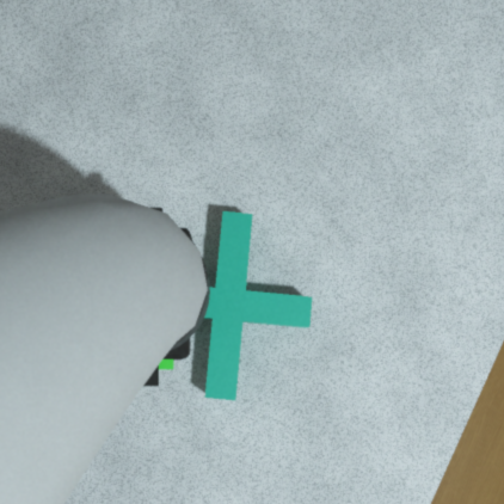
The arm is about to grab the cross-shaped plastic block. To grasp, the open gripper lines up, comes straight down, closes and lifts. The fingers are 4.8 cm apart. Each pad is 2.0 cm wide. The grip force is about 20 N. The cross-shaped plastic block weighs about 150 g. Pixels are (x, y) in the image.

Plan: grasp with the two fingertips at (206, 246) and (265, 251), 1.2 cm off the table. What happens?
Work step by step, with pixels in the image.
Way in: clear.
The fingers overlap it by 1.6 cm from their tips.
Width at the pads: 2.3 cm
Once gripped, the pads press on it head-on.
Weight: about 150 g
Center of mass: (229, 305), 4.7 cm horizontally from the middle of where it's gripped
The pads can hold that.
Answer: It's held firmly, and lifts cleanly.
